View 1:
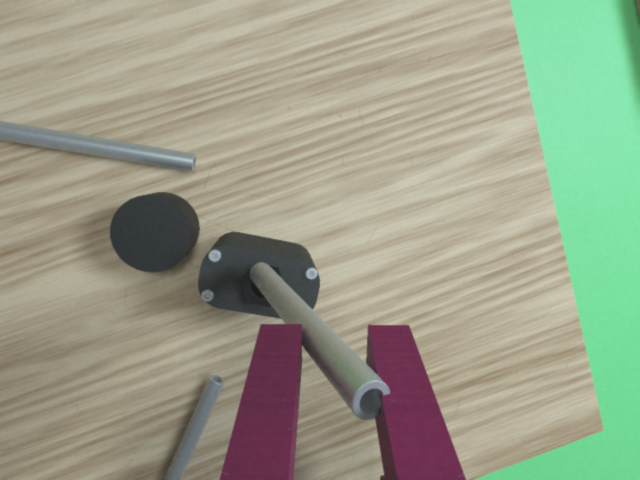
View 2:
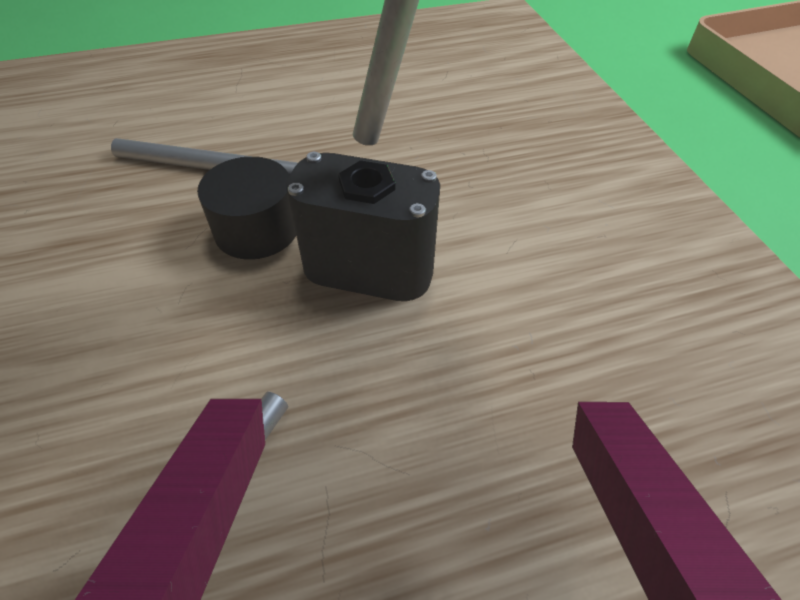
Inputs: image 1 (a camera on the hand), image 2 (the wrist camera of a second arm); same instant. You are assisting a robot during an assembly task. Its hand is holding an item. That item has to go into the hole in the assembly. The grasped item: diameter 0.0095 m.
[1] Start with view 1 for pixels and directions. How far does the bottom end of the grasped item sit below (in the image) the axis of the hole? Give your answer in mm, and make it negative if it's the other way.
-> -9
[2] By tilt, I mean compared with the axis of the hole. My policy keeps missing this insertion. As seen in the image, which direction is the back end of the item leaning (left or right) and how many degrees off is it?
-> Right, 15 degrees
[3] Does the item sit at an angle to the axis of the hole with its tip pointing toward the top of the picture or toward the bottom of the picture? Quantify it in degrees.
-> up, 3°
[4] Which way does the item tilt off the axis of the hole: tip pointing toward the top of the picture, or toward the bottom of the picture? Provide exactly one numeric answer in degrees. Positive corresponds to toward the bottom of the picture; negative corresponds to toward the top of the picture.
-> -3
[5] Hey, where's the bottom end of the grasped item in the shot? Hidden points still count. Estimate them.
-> [260, 273]
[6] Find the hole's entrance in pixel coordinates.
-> [262, 286]
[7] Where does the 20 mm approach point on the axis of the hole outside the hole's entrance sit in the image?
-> [261, 299]
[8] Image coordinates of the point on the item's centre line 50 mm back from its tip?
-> [296, 314]
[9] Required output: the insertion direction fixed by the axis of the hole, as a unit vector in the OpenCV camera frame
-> [-0.11, -0.16, 0.98]
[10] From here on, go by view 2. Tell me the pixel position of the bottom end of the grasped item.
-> [365, 136]
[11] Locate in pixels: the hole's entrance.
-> [366, 177]
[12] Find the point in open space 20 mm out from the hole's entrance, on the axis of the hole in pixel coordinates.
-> [363, 129]
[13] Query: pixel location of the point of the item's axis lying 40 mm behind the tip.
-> [393, 29]
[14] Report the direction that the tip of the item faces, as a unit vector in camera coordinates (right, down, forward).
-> [-0.26, 0.55, 0.79]
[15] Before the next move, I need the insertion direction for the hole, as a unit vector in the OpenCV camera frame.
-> [-0.01, 0.62, 0.78]
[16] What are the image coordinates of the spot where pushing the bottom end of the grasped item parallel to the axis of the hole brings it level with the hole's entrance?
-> [367, 161]
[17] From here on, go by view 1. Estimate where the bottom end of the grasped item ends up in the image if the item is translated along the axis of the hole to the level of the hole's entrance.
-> [261, 267]
